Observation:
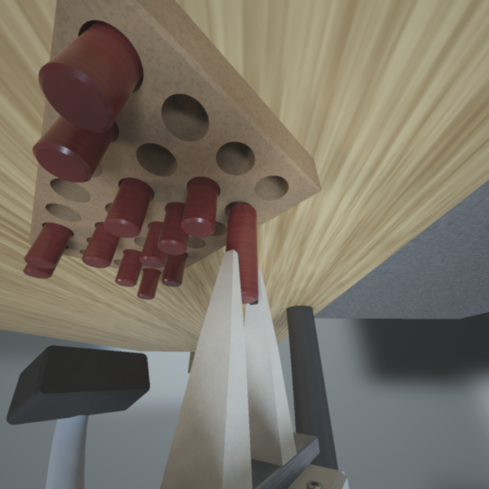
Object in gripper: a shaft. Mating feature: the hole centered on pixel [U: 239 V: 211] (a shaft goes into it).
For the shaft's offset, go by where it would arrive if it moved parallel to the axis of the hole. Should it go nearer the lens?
No

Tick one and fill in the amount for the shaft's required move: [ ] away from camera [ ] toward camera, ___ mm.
Away from camera, 10.6 mm

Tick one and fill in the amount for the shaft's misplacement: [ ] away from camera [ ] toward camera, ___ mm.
Toward camera, 10.6 mm

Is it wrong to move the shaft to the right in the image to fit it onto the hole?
Yes

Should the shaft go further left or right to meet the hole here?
left
